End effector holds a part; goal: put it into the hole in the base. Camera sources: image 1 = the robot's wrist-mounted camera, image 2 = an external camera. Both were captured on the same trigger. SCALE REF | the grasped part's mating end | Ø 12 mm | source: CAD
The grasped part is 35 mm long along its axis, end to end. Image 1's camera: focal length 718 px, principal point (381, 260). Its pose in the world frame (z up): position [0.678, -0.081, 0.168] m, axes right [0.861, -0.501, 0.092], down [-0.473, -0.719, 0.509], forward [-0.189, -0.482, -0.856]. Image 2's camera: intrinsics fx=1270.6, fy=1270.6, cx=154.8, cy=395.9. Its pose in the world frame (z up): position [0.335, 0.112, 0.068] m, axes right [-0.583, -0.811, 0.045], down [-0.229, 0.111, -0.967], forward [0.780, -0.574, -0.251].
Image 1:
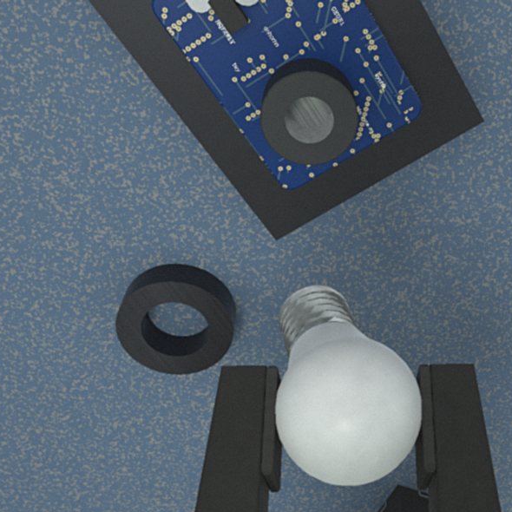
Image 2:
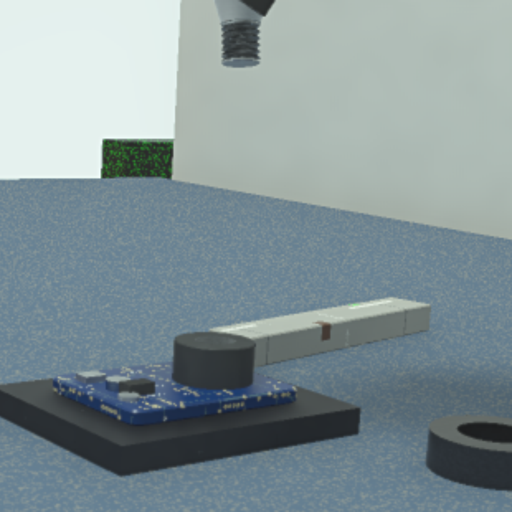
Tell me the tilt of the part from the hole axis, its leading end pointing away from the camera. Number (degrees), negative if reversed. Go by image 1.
2
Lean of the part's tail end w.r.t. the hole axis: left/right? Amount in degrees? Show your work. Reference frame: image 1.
Leading end at (313, 314)
30 mm back along its center line: (358, 434)
If it were straight, that would be at (315, 446)
The difference has a component of 42.9 px right
At about 7.7 px/mm, that's 42.9 / 7.7 = 5.6 mm
Its tail end leans asin(5.6 / 30) = 11° that way, so its leading end points left
Answer: 11° right
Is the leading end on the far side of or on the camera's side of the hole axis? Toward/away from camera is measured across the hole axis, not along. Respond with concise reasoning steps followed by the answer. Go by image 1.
Image 1: leading end at (313, 314), hole at (309, 120)
Image 2: leading end at (240, 64), hole at (214, 340)
Let g be the gap along the axis, d the offset away from image 1's camera, and s the offset to the right in image 1
s ≈ 0.1 mm
In image 1 it looks 31.5 mm out along the axis: 0.34 g + 0.94 d = 31.5
In image 2 it looks 83.3 mm out along the axis: 0.98 g + 0.02 d + 0.2 s = 83.3
Solving: g = 84.9 mm, d = 2.8 mm
Answer: Far side
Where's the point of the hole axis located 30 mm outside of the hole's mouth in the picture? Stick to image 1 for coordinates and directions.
(310, 165)
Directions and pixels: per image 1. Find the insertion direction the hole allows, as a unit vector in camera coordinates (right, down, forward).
[-0.09, -0.51, 0.86]
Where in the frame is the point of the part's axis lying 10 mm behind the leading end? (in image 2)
(240, 30)
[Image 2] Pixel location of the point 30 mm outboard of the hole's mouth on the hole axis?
(220, 245)
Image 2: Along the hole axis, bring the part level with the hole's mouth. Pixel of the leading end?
(224, 340)
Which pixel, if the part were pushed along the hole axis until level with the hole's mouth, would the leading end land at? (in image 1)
(310, 131)
